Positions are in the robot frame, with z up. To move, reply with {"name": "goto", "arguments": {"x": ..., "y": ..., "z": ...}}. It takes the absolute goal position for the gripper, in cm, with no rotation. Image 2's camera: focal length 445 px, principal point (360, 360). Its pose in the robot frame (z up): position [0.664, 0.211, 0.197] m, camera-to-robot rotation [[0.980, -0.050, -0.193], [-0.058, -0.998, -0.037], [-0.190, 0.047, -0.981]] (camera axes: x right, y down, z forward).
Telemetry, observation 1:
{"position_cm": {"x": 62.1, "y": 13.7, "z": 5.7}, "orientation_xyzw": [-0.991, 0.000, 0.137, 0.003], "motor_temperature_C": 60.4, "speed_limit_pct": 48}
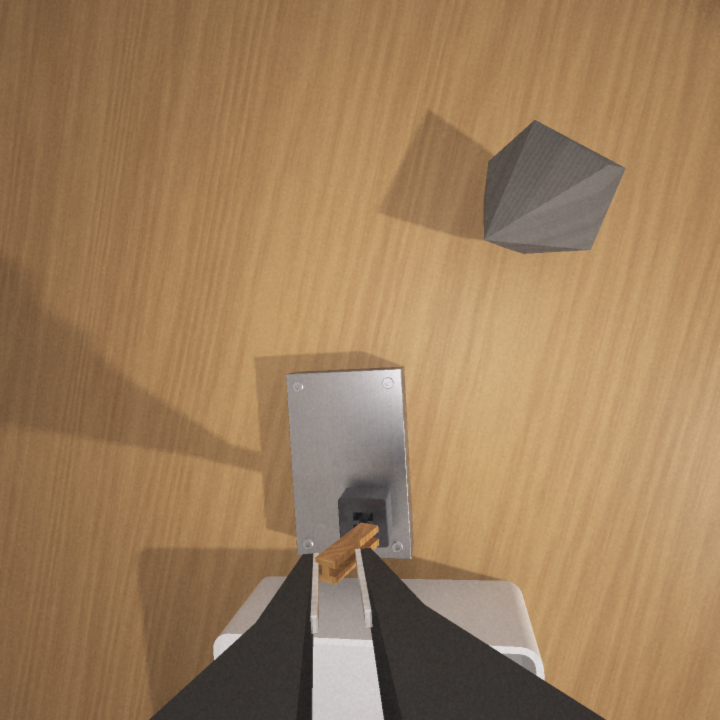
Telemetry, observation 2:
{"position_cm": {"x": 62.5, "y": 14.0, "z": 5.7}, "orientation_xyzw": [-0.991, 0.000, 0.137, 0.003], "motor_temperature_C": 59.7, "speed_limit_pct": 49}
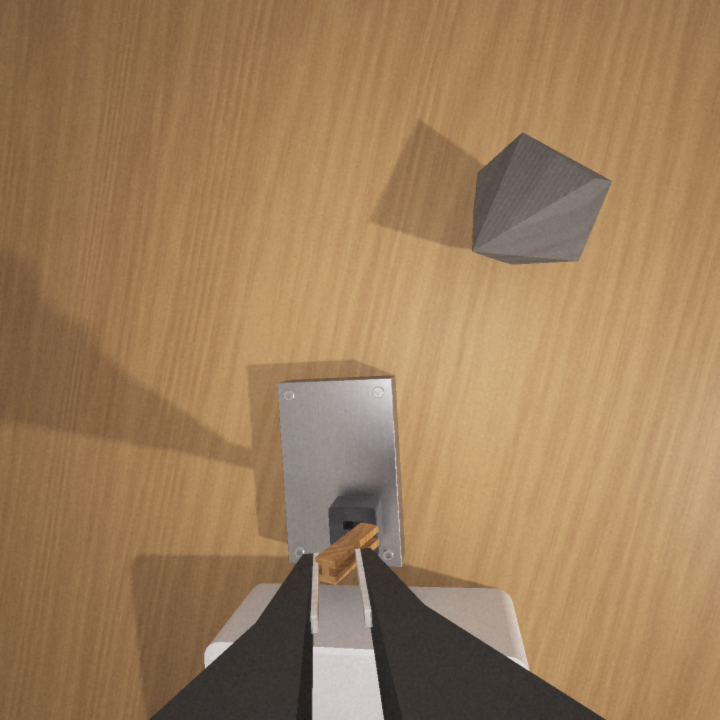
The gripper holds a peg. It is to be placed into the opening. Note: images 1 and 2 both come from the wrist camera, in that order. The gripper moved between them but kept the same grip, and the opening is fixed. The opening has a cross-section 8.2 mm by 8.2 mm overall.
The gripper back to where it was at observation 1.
{"name": "goto", "arguments": {"x": 62.1, "y": 13.7, "z": 5.7}}
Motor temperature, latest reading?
59.7 C
